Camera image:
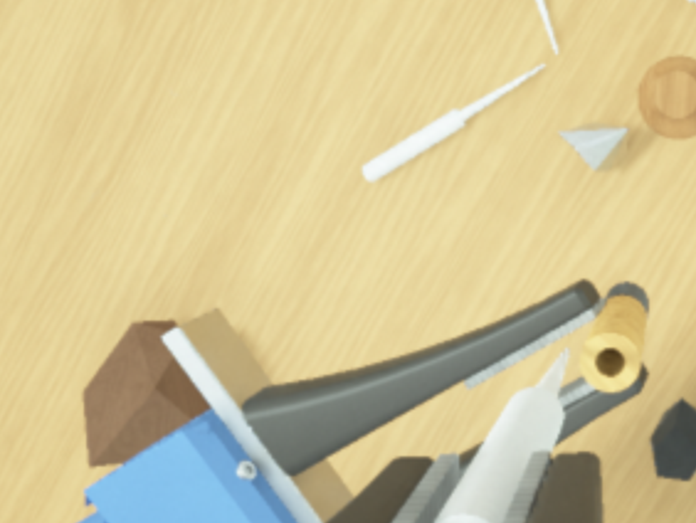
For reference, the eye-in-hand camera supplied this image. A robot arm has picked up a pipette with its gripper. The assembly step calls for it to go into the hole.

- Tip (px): (567, 349)
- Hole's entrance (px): (610, 362)
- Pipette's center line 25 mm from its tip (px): (553, 378)
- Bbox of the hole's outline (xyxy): [595, 347, 625, 377]
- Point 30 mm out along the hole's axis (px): (599, 399)
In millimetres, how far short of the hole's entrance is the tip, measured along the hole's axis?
Hard to tell from nearly end-on: roughly 0 to 10 mm. A look from the side would settle it.
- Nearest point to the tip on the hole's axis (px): (610, 362)
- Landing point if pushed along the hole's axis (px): (567, 349)
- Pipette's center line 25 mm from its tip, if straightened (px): (553, 378)
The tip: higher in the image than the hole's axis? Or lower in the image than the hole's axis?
Higher
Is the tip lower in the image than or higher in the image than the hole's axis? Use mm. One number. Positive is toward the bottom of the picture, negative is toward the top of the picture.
-2.7
